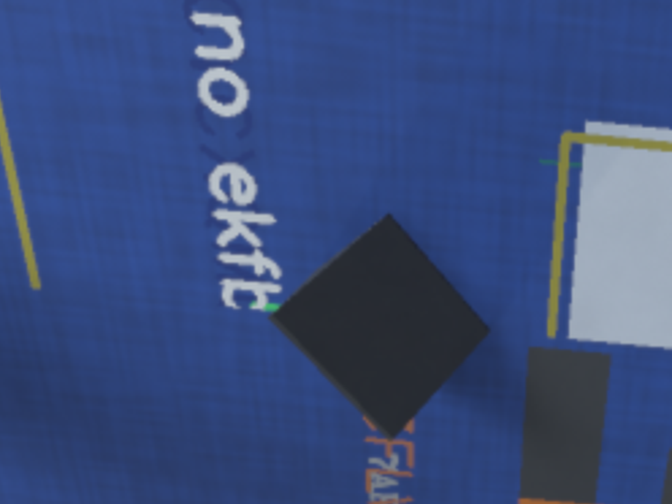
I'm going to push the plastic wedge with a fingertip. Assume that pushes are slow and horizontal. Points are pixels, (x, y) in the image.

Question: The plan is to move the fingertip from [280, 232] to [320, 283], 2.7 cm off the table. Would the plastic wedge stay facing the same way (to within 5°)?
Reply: Yes
